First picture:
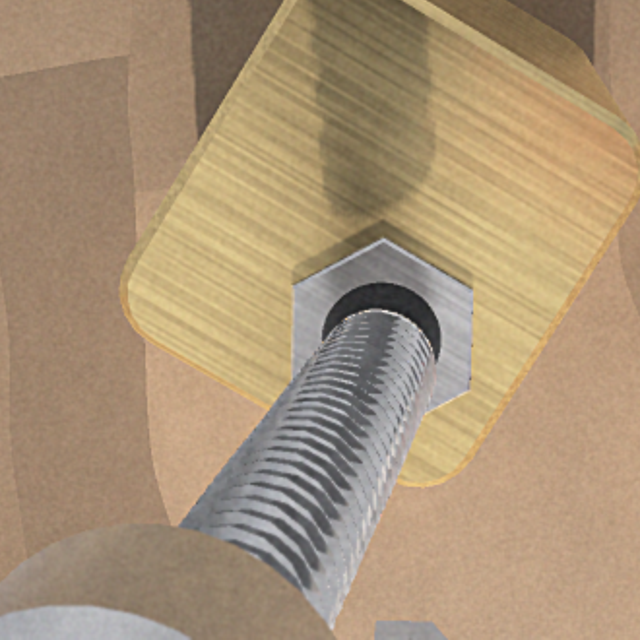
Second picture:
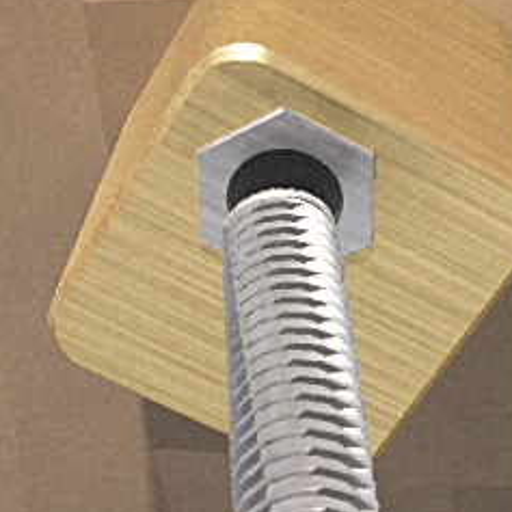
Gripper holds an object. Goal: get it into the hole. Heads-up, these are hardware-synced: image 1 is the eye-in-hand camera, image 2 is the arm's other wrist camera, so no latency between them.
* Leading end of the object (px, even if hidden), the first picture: (378,366)
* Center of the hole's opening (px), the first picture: (381,340)
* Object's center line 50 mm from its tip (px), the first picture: (278,536)
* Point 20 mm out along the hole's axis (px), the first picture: (374,407)
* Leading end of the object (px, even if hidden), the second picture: (279,232)
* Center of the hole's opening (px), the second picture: (284,200)
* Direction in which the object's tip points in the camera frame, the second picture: [-0.15, -0.53, 0.84]
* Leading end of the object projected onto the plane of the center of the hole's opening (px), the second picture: (284,200)
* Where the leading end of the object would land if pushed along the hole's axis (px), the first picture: (381,340)
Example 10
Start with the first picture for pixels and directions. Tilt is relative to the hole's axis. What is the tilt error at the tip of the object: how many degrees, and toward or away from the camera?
6° away from the camera
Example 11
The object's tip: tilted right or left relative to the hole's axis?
Right
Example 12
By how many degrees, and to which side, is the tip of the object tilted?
9° to the right
